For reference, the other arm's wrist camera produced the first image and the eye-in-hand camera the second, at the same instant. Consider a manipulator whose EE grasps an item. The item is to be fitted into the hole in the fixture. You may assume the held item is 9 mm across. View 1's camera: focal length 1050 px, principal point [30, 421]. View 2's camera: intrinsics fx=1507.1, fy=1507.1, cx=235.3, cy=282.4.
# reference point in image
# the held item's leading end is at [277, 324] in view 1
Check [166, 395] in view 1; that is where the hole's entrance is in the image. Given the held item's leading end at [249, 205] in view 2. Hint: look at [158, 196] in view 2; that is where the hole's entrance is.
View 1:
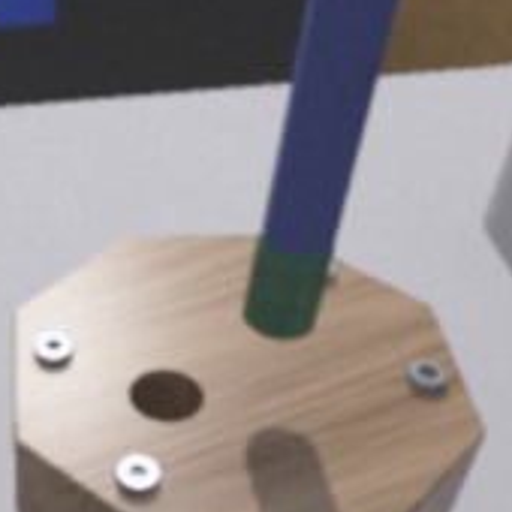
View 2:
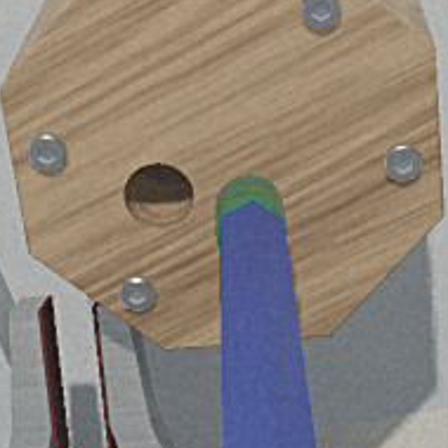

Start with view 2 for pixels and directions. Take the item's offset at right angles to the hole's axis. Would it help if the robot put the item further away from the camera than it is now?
Yes
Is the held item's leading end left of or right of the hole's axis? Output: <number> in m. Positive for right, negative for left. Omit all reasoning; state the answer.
0.012
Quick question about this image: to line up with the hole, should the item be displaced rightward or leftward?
It should be displaced leftward.
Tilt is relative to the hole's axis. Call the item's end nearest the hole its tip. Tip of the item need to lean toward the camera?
Yes
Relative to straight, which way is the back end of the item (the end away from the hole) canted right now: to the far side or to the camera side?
Camera side
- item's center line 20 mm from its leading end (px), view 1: [311, 175]
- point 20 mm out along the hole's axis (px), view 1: [181, 271]
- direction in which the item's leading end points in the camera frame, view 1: [-0.04, 0.76, 0.65]
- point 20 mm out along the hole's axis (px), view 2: [148, 256]
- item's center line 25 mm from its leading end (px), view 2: [253, 268]
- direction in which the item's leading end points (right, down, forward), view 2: [-0.01, -0.34, 0.94]
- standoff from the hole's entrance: 0.010 m
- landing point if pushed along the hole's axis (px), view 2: [250, 176]
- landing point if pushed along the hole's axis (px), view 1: [264, 384]
